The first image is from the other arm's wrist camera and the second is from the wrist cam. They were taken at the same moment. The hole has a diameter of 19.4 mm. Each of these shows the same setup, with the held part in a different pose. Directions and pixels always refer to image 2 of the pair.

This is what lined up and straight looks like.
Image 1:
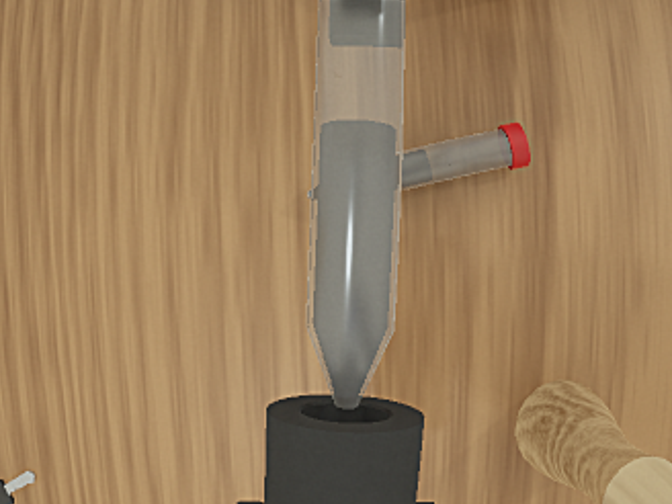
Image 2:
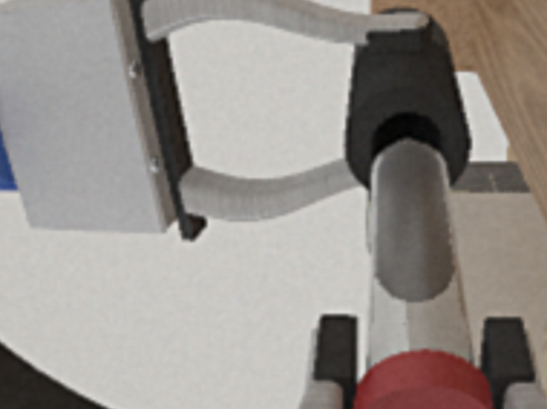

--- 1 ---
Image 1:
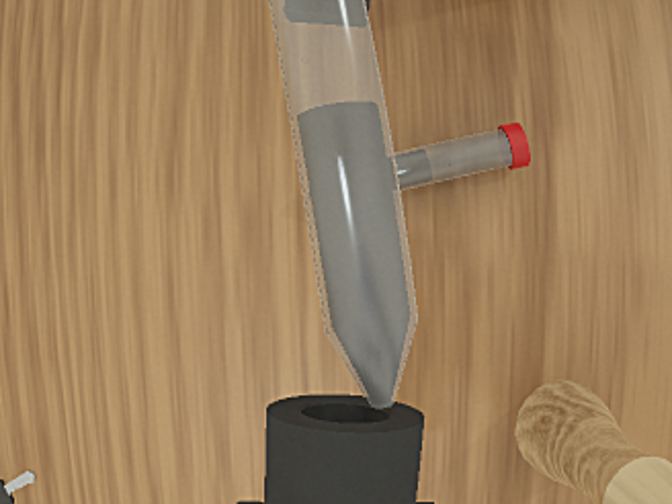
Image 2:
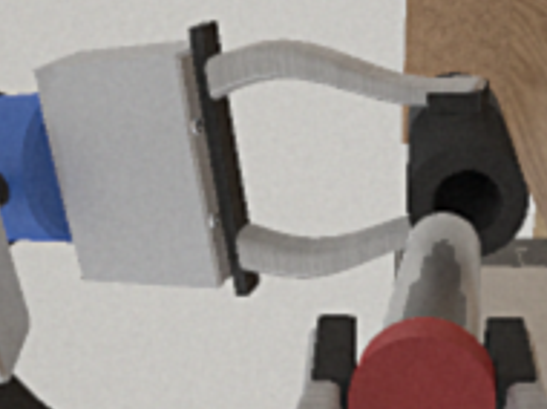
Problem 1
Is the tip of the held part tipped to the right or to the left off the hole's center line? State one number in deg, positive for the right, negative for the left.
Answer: +2
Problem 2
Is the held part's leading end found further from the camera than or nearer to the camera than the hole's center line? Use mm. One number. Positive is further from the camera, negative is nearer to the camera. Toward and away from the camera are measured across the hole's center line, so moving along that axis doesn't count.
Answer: +6.7
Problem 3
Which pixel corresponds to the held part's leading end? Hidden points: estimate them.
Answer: (445, 233)
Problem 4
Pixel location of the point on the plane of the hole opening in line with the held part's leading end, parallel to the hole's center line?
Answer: (444, 228)
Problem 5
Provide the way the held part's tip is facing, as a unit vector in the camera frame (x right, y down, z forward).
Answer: [0.12, -0.19, 0.97]

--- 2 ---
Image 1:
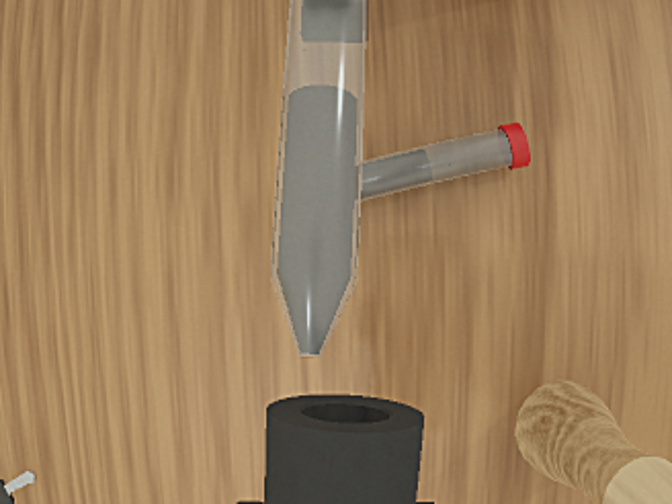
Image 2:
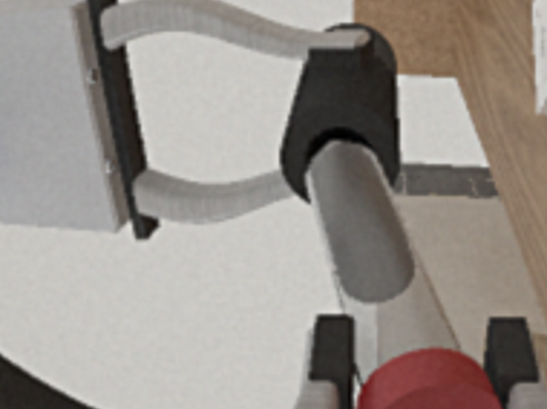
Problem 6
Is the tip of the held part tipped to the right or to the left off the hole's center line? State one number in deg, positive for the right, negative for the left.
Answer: -11
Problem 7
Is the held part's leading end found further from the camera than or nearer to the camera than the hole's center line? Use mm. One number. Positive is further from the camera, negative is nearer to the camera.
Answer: -8.2
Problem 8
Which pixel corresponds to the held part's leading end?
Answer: (334, 149)
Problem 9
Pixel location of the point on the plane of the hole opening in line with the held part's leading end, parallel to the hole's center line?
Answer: (336, 132)
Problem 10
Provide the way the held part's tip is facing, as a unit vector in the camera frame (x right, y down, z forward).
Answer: [-0.18, -0.45, 0.87]
